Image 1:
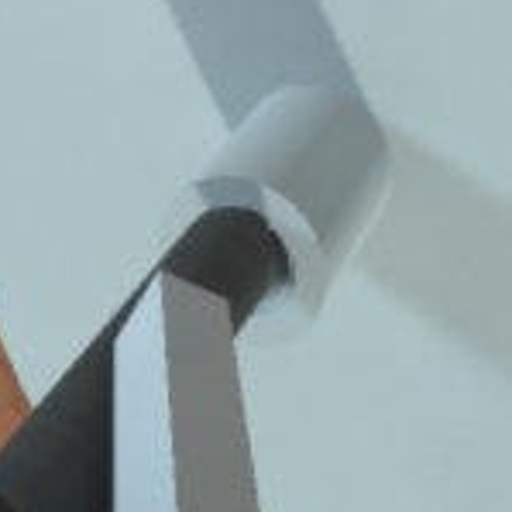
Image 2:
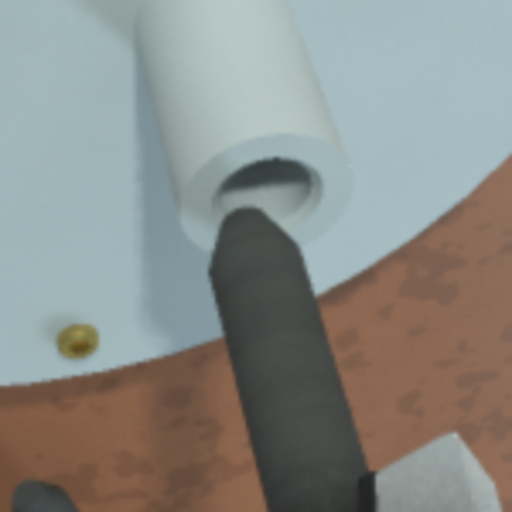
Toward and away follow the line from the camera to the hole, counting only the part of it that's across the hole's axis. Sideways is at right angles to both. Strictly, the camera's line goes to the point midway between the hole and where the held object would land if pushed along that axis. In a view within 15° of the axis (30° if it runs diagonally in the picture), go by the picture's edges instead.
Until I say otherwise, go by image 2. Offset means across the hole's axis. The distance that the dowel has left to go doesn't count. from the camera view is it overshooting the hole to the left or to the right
to the left
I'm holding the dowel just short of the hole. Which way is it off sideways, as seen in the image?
Left.
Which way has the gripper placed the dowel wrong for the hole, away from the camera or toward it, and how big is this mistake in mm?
Away from the camera, 2 mm.
